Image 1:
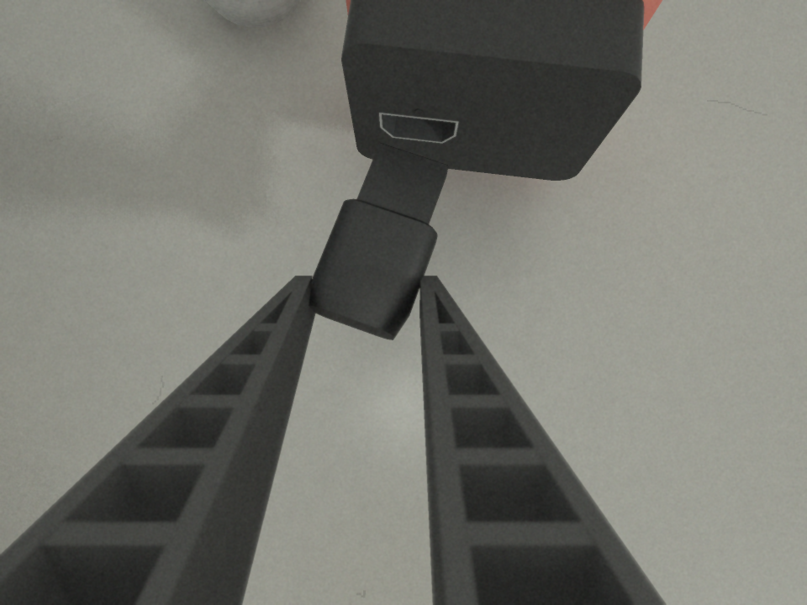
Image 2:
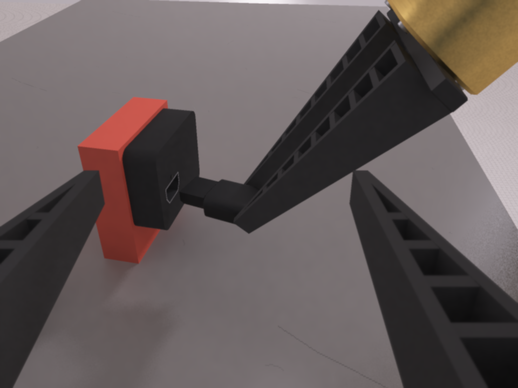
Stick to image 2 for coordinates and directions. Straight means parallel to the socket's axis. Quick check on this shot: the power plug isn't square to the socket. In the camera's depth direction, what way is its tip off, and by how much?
Away from the camera, 11.2°

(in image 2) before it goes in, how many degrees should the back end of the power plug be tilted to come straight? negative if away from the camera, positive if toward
-11.2°

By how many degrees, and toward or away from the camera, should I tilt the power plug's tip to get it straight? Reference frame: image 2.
11.2 degrees, toward the camera.

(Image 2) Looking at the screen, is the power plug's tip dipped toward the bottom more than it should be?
No
